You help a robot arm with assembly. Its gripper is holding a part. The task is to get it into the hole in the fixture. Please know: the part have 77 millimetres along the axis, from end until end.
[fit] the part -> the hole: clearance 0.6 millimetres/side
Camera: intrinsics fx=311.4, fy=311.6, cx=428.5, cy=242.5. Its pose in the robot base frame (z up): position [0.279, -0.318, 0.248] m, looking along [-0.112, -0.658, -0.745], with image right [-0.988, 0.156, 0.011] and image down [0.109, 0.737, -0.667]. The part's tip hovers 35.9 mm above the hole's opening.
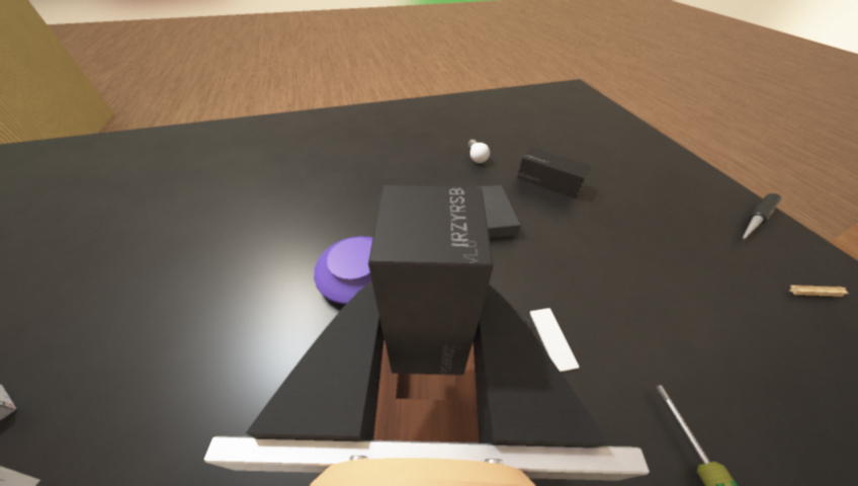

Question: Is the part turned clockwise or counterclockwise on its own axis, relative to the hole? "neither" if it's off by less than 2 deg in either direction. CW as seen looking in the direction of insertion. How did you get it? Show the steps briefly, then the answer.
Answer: Across its tip, its midline runs from [396, 339] to [460, 341]
Matched to the hole, that would run from [396, 339] to [460, 341]
So it's rolled about 0°
Answer: neither

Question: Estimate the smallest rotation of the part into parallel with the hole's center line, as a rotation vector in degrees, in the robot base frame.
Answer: [0, 0, 0]

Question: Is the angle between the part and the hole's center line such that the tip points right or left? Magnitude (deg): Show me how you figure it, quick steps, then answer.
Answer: Tip at [428, 340]
50 mm back along its center line: [430, 276]
If it were straight, that would be at [429, 276]
The difference has a component of 0.3 px right
At about 2.93 px/mm, that's 0.3 / 2.93 = 0.1 mm
Its upper end leans asin(0.1 / 50) = 0° that way
Answer: 0 deg

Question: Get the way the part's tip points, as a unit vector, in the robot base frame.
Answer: [0.00, 0.00, -1.00]
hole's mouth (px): [427, 367]
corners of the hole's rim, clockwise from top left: [400, 339], [455, 340], [457, 400], [395, 398]
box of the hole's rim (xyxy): [395, 339, 457, 400]
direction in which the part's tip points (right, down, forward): [-0.01, 0.67, 0.74]
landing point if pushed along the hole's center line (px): [427, 368]
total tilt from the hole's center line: 0 deg
